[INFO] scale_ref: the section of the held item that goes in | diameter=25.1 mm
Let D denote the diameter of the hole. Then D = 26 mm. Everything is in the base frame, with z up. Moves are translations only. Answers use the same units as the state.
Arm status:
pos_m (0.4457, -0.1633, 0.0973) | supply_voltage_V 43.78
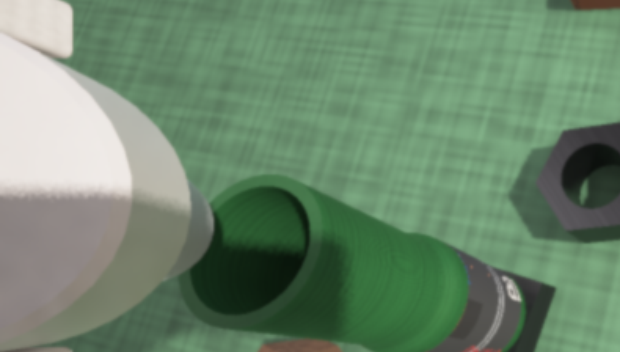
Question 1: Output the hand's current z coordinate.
0.0973
